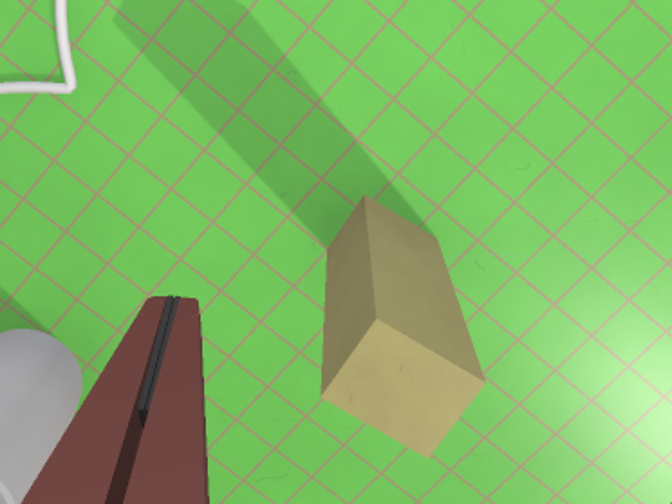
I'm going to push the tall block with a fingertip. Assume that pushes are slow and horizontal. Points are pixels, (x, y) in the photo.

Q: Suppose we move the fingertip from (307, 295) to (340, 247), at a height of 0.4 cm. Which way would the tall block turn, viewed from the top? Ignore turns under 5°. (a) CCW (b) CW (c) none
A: b
